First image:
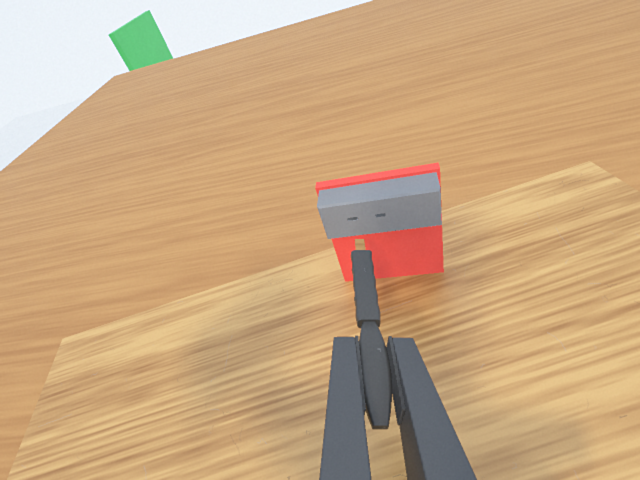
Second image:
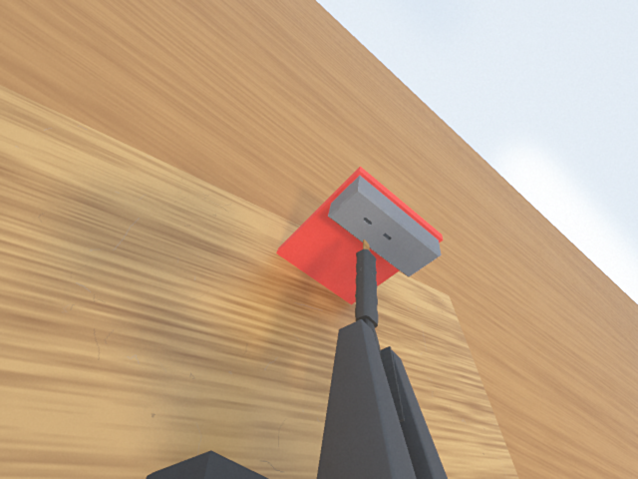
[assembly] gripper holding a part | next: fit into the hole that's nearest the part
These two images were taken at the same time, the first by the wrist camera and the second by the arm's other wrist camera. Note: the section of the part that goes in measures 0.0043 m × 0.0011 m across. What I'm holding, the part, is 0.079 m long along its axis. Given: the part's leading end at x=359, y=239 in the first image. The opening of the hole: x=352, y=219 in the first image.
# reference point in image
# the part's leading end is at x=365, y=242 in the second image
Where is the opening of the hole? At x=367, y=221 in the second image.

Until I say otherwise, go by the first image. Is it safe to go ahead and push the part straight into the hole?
Not yet. Swing the part's rear end 5° left, pivoting on its tip. Twist it 14° counterclockwise, as seen from its rear end. Shift the part 3 mm left and 3 mm toward the camera. Then slide it straight in.
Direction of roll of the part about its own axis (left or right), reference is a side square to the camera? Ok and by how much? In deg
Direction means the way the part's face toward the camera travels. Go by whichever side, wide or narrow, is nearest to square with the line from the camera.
Can't tell exactly from this view: probably between 3° left and 30° right. A closer look or another angle would help.
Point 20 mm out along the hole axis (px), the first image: x=351, y=249
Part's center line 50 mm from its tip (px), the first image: x=370, y=338
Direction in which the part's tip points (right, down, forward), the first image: [0.00, -0.69, 0.72]
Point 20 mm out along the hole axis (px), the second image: x=365, y=247
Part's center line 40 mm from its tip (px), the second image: x=366, y=313
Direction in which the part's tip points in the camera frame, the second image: [0.09, -0.65, 0.75]
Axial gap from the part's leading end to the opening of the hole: 11 mm
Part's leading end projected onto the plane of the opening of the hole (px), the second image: x=367, y=228
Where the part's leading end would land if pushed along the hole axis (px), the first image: x=359, y=223
